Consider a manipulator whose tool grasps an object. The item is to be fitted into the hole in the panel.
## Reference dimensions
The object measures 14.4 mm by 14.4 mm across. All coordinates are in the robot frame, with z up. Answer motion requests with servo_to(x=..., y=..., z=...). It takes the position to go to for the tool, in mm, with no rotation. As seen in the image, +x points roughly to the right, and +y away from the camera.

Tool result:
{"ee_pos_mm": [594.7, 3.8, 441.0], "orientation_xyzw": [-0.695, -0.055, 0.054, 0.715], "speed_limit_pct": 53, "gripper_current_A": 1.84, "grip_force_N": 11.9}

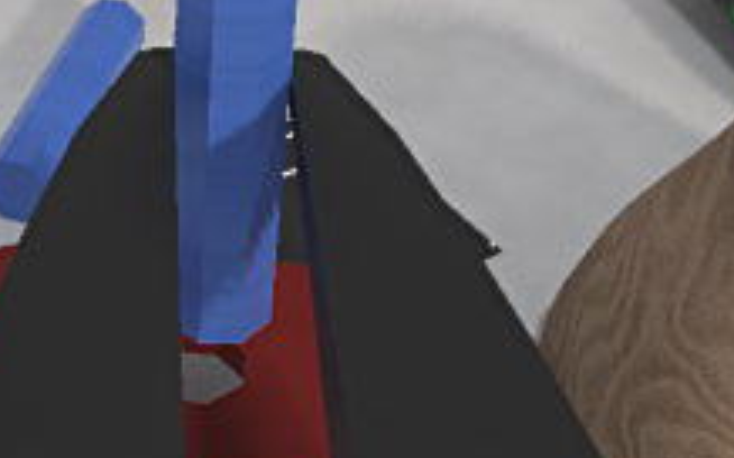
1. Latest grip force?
11.9 N
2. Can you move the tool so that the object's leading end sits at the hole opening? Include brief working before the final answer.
Now at [594.7, 3.8, 441.0]
Move by [-3.3, -0.1, -12.0]
x: 594.7 - 3.3 = 591.4
y: 3.8 - 0.1 = 3.7
z: 441.0 - 12.0 = 429.0
=> servo_to(x=591.4, y=3.7, z=429.0)
